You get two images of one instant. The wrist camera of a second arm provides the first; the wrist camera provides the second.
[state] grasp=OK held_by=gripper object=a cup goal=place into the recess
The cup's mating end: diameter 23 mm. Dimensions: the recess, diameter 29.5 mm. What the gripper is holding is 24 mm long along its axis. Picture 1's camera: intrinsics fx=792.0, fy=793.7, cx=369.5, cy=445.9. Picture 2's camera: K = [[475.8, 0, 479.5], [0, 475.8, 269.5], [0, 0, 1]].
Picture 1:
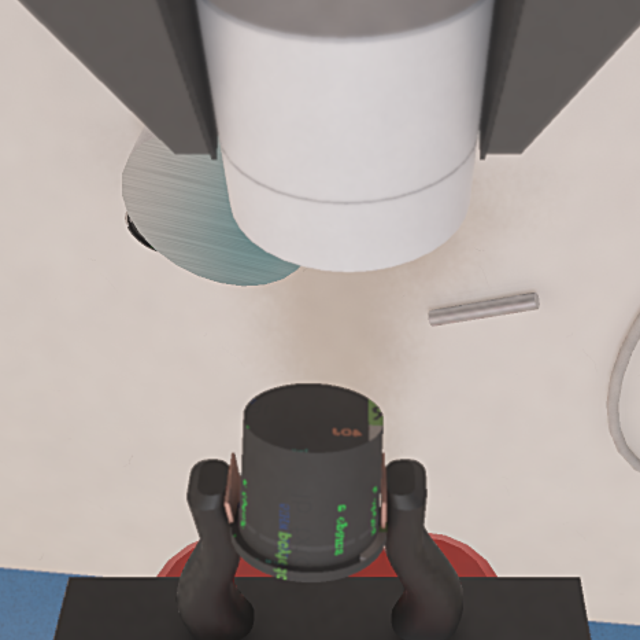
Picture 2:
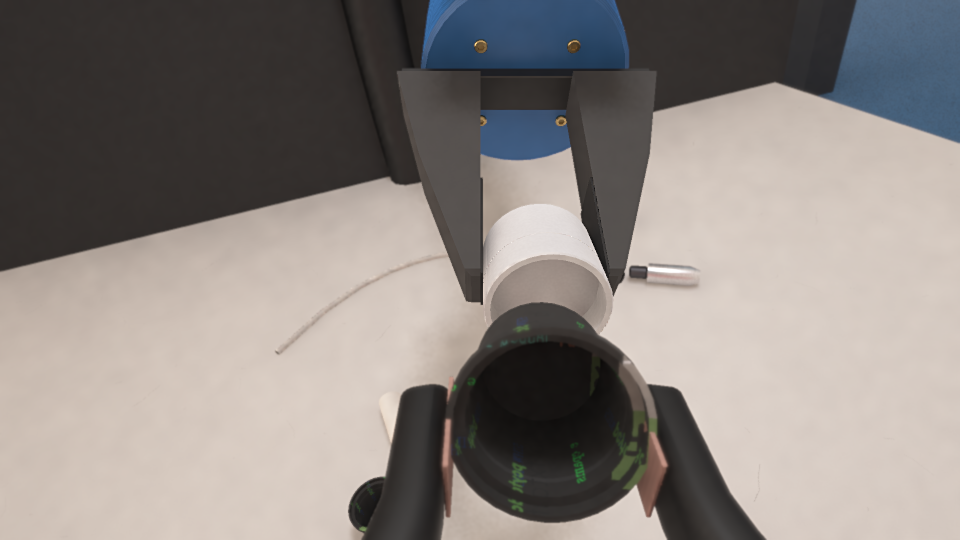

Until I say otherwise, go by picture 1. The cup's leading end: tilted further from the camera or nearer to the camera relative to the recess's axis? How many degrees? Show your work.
Leading end at [314, 415]
20 mm back along its center line: [309, 513]
If it were straight, that would be at [320, 483]
The difference has a component of 33.7 px nearer to the camera
At about 4.66 px/mm, that's 33.7 / 4.66 = 7.2 mm
Its back end leans asin(7.2 / 20) = 21° that way, so its leading end points further from the camera
Final answer: further, 21 degrees

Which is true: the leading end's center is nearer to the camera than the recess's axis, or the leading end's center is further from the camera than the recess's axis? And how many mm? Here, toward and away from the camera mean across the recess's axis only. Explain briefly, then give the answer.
Picture 1: leading end at [314, 415], recess at [350, 193]
Picture 2: leading end at [540, 363], recess at [548, 309]
Let g be the gap along the axis, d the offset away from picture 1's camera, and s the offset to the right in picture 1
s ≈ -7.3 mm
In picture 1 it looks 34.4 mm out along the axis: 0.81 g - 0.58 d - 0.02 s = 34.4
In picture 2 it looks 9.4 mm out along the axis: 0.6 g + 0.76 d + 0.24 s = 9.4
Solving: g = 33.7 mm, d = -12.0 mm
Final answer: nearer, 12.0 mm
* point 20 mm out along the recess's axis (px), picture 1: [352, 301]
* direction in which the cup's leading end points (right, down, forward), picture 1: [0.07, -0.85, -0.52]
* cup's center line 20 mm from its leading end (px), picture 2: [547, 415]
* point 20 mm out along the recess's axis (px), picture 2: [559, 363]
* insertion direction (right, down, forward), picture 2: [0.00, -0.52, 0.85]
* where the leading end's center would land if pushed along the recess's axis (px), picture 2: [525, 268]
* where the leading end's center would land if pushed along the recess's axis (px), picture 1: [299, 252]

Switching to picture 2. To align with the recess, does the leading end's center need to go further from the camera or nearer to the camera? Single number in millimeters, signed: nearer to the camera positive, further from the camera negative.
-13.4
